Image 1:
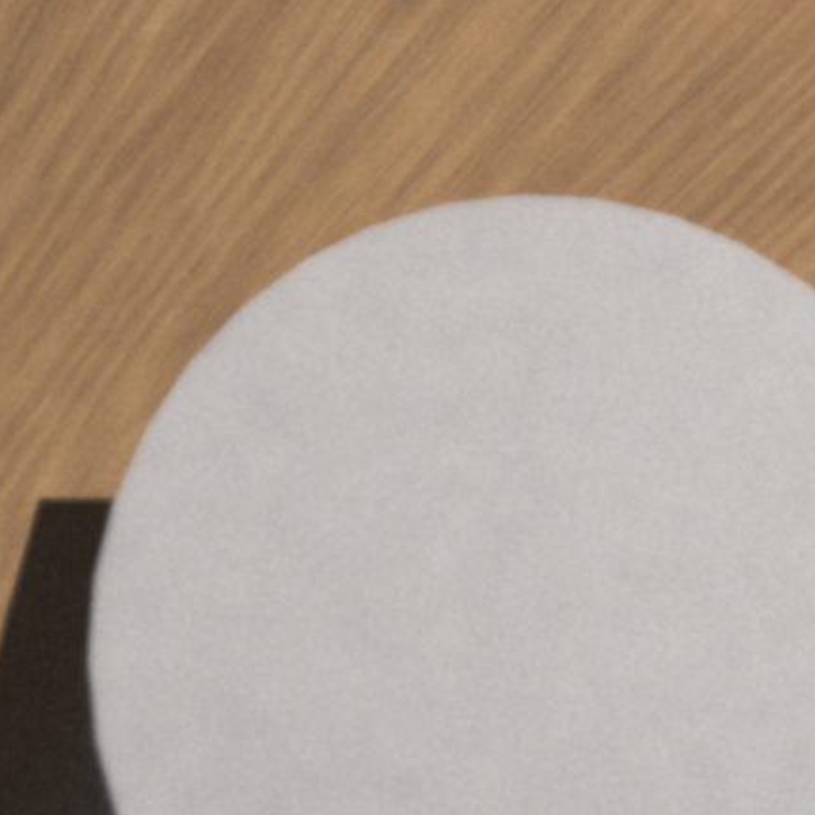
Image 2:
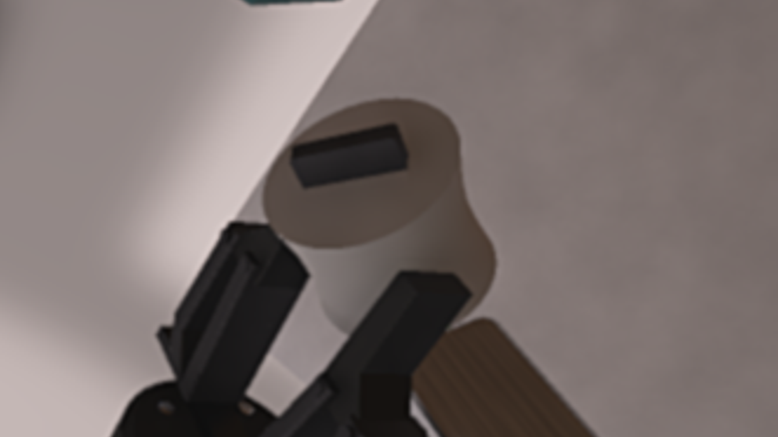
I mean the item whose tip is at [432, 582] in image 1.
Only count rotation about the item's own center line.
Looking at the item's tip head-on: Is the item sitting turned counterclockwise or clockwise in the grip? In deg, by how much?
Clockwise, 32°
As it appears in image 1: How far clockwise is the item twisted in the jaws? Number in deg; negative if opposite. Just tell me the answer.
-32
